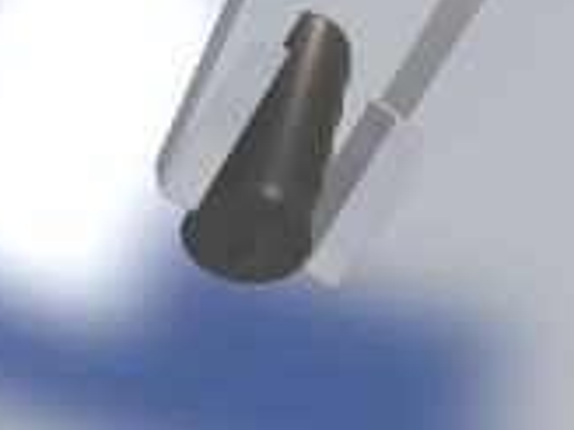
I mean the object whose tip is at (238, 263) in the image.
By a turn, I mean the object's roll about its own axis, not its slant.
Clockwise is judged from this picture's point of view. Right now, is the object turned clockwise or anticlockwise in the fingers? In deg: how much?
11 deg clockwise
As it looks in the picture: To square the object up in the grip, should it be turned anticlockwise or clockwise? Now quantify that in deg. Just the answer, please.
11 deg anticlockwise
